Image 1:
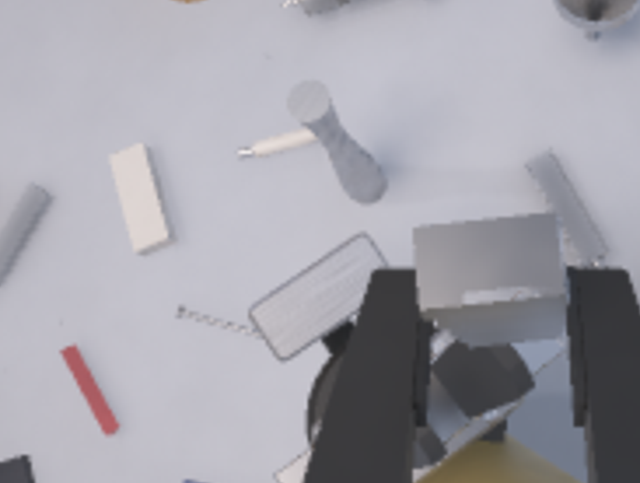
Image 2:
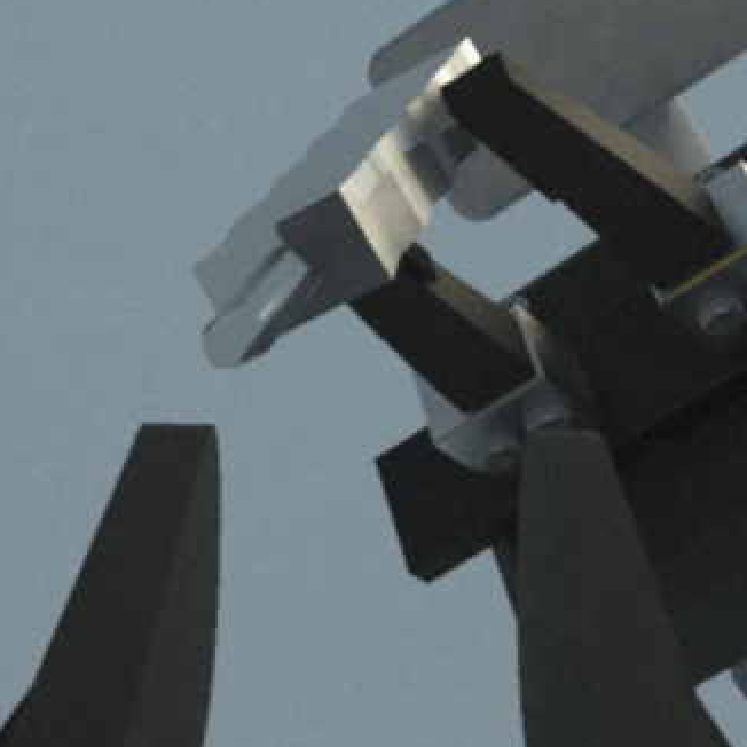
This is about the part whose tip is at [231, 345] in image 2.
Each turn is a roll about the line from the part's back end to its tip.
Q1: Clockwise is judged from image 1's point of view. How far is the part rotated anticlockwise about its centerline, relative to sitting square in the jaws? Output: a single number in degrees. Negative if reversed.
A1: +6
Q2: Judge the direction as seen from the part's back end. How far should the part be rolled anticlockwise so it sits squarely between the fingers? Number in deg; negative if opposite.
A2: -6
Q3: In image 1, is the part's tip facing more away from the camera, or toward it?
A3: away
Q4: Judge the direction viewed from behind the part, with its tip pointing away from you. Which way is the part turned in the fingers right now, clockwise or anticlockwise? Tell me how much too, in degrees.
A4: 6° anticlockwise
